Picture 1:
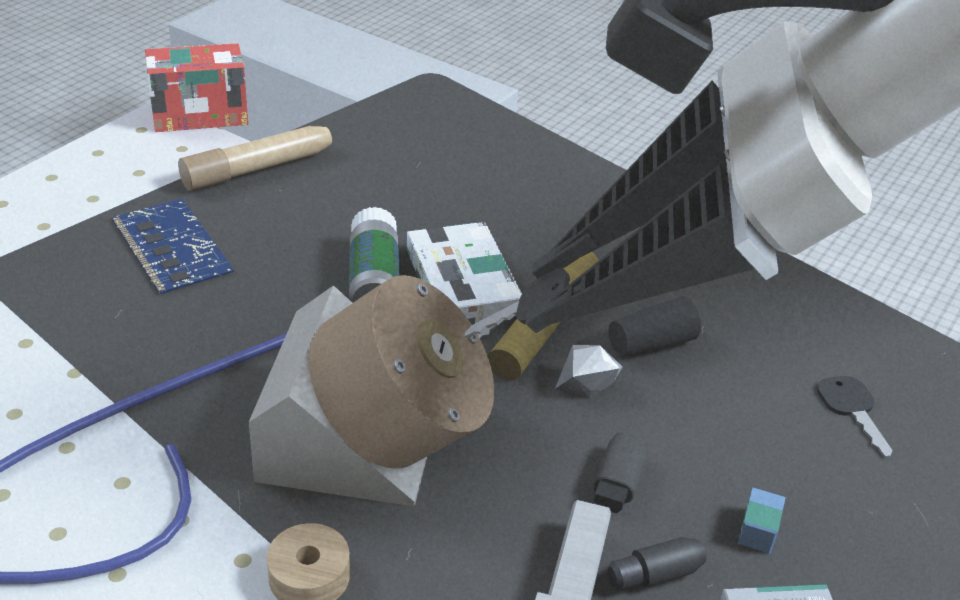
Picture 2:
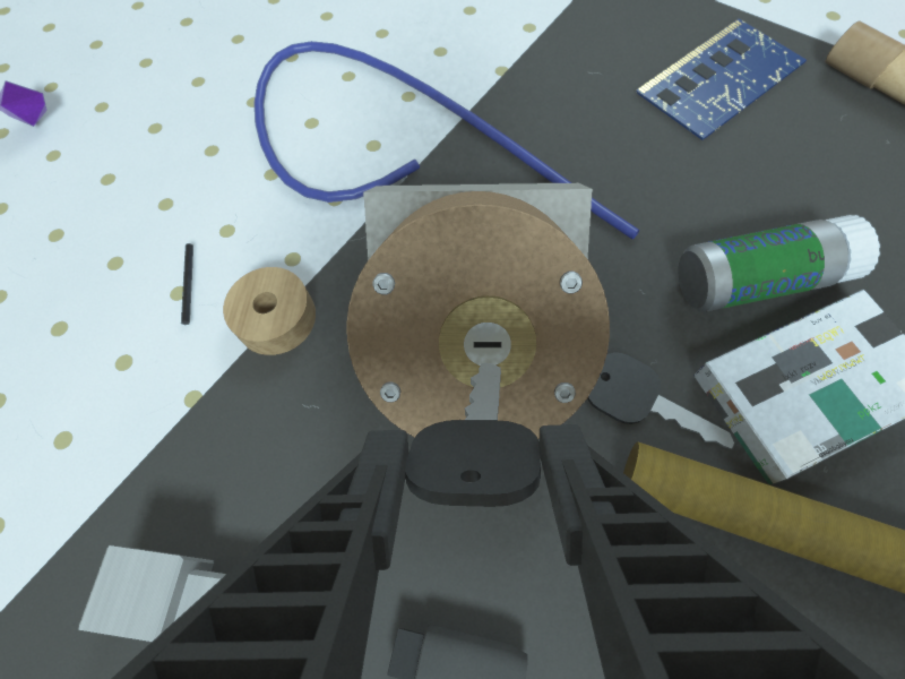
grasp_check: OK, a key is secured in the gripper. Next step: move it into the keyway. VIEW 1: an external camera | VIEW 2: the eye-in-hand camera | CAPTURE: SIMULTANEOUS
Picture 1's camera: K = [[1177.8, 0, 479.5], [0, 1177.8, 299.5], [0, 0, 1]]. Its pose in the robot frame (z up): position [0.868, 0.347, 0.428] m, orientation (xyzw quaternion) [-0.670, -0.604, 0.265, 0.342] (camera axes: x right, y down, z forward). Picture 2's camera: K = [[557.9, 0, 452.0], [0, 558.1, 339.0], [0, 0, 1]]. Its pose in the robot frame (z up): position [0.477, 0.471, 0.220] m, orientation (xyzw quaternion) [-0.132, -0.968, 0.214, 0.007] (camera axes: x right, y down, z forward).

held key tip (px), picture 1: (466, 335)
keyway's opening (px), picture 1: (442, 347)
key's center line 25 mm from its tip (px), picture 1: (507, 314)
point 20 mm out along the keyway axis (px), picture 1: (473, 328)
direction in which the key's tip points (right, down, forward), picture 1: [-0.74, 0.39, 0.54]
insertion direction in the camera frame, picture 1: [-0.73, 0.46, 0.50]
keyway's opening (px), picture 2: (487, 344)
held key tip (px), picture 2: (486, 366)
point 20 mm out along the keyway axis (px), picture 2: (488, 370)
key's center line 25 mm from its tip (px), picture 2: (480, 409)
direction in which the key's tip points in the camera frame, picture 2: [0.11, -0.37, 0.92]
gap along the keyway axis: 14.8 mm
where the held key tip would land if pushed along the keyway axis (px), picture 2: (485, 347)
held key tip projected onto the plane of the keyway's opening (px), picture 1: (443, 349)
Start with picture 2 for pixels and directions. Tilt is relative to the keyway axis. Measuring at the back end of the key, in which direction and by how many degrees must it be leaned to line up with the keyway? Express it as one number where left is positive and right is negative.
-4°
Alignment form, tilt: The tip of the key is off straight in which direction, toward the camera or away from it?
The tip is off straight by 2° toward the camera.
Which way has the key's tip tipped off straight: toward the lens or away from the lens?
Toward the lens, by 2°.
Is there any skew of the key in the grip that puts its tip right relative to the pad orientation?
yes
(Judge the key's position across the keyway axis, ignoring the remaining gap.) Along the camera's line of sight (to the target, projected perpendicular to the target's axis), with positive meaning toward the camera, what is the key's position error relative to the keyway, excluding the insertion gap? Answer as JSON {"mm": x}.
{"mm": -1.0}
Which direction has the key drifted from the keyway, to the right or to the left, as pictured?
It has drifted to the left.
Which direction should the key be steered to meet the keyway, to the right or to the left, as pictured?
It should be steered to the right.
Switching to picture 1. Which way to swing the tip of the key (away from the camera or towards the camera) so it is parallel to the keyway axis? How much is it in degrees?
3 degrees towards
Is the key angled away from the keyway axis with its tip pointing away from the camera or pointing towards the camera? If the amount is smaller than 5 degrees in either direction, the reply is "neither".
neither
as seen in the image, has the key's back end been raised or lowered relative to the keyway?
it's been lowered.
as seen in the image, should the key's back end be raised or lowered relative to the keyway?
it should be raised.
